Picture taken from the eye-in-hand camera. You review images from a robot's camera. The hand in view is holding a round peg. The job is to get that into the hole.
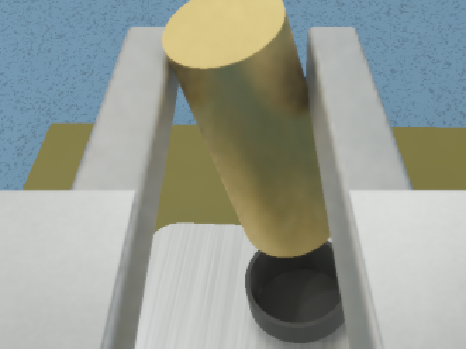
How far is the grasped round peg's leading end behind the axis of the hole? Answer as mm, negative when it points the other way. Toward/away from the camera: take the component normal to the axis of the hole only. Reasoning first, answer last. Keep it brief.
Tip at (291, 213), hole at (297, 278)
Gap along the axis ≈ 25.0 mm
Pushed straight in, it lands at (299, 269)
Its miss has a component of 8.5 px away from the viewer
Scale that way ≈ 3.22 px/mm
Offset = 8.5 / 3.22 = 2.6 mm
Answer: 2.6
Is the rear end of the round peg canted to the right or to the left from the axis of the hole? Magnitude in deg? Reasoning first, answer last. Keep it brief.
Tip at (291, 213)
50 mm back along its center line: (239, 70)
If it were straight, that would be at (272, 66)
The difference has a component of 33.1 px to the left
At about 4.77 px/mm, that's 33.1 / 4.77 = 6.9 mm
Its rear end leans asin(6.9 / 50) = 8° that way, so its tip points to the right
Answer: left, 8°
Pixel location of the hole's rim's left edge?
(249, 283)
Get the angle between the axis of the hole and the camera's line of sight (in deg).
33°
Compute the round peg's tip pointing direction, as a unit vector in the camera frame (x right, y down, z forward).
[0.26, 0.73, 0.63]
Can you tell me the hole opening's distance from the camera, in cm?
21.3 cm
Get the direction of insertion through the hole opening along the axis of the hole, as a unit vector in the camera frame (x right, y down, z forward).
[0.12, 0.75, 0.65]
